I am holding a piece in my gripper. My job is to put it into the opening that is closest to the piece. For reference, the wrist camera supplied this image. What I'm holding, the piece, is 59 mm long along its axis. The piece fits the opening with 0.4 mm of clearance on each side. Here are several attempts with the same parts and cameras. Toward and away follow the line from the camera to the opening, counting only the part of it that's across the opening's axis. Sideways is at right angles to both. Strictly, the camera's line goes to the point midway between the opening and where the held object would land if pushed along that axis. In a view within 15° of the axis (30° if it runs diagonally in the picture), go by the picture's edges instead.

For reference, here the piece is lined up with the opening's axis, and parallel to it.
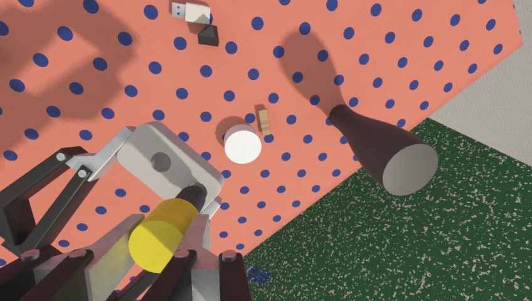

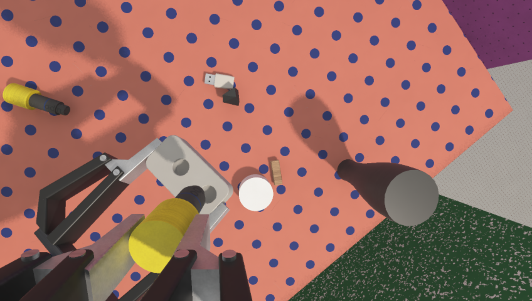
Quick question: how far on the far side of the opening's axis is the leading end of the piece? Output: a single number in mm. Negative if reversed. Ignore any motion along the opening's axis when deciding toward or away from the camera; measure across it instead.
0.0

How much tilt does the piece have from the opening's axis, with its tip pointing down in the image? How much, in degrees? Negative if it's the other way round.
-21

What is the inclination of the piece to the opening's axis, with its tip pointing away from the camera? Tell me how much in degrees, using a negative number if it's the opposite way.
+5

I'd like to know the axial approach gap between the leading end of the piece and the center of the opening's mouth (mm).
25.6 mm

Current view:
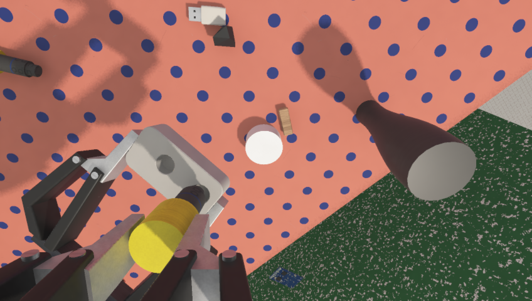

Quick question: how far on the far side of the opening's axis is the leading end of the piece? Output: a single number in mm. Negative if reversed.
+0.5

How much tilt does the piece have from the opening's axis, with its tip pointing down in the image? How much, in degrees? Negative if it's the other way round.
-6

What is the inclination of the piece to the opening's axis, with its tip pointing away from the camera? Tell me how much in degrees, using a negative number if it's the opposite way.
+7

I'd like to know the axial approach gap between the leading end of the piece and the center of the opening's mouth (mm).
2.5 mm
